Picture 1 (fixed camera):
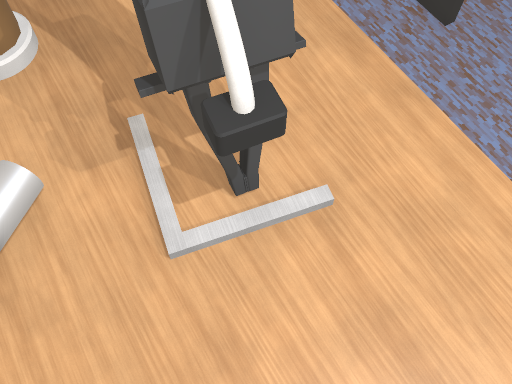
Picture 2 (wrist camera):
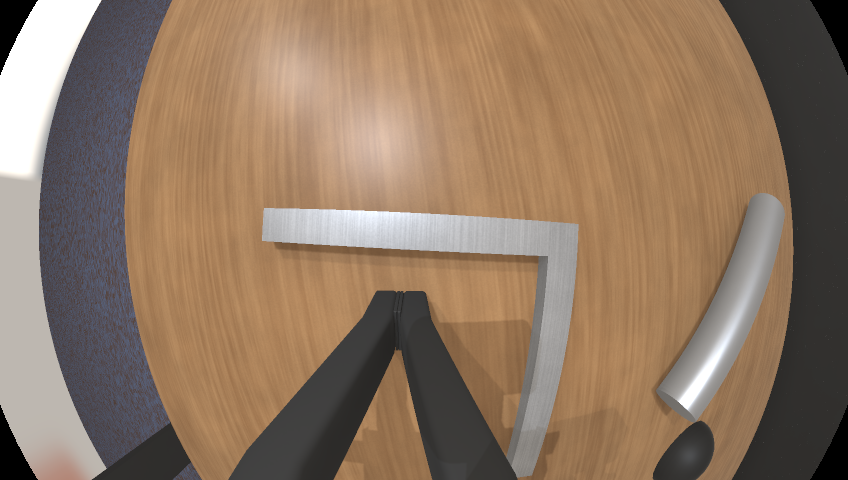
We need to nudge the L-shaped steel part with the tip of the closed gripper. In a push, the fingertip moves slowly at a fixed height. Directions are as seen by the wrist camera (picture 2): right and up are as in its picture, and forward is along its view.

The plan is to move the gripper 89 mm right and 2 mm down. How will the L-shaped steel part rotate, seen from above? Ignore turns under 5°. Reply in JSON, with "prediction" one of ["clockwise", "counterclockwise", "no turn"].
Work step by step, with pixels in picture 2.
The push goes from (401, 310) to (579, 307).
In picture 2, it goes mostly right.
The center of mass is at (483, 312).
The push's line passes through the center of mass.
Pushing right, through the center of mass, slides it with almost no turn.
Answer: {"prediction": "no turn"}
